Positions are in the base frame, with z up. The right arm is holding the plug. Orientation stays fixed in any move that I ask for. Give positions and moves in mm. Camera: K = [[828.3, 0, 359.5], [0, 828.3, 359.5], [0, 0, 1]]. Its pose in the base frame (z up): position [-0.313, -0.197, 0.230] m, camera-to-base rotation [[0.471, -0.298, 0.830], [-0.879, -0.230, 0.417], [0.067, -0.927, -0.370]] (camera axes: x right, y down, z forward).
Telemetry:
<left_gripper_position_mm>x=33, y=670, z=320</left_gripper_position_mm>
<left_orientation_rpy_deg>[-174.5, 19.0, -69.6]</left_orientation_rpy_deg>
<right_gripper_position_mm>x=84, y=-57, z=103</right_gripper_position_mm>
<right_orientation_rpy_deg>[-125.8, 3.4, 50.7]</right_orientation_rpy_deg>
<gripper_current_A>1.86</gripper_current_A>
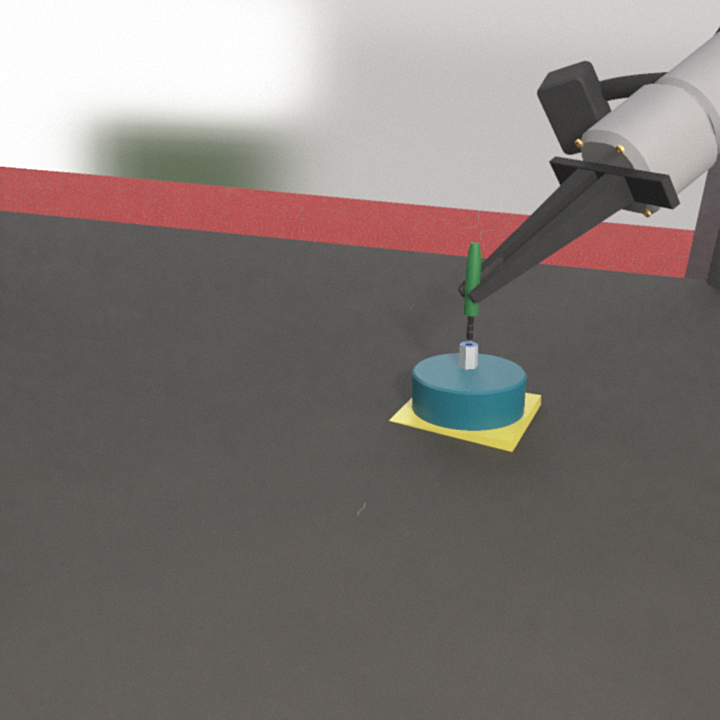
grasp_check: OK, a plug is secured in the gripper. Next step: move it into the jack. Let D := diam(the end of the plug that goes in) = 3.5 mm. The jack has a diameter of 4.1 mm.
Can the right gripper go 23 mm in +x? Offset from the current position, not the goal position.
x=23, y=0, z=0

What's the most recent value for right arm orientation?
[-125.8, 3.4, 50.7]
